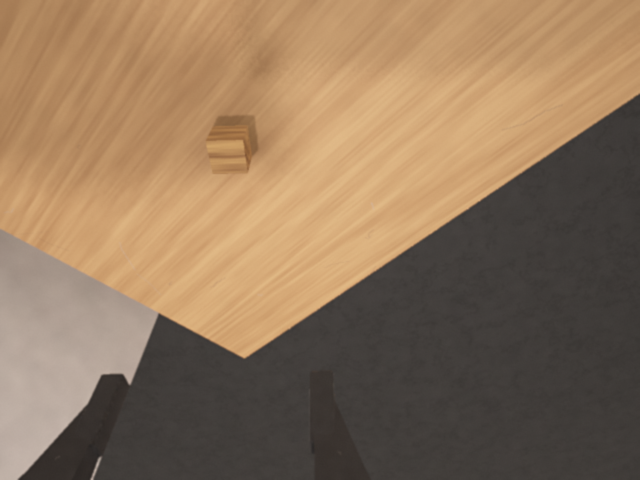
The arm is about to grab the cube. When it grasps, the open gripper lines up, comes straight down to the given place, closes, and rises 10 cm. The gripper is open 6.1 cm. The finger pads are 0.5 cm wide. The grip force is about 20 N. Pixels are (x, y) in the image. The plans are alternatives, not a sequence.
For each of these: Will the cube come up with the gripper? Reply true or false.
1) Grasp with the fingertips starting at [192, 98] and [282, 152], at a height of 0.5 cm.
false
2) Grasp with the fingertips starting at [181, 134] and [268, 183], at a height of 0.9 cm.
false
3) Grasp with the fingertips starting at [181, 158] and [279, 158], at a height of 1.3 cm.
true
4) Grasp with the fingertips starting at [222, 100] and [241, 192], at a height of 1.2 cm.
true
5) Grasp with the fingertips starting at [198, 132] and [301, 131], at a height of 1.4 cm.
false
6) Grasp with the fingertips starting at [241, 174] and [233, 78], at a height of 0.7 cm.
true
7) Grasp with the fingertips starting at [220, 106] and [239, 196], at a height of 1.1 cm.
true
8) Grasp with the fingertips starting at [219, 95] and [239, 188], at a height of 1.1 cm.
true
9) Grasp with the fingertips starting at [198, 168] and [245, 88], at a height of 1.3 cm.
false
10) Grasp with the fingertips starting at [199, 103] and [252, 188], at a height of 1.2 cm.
true
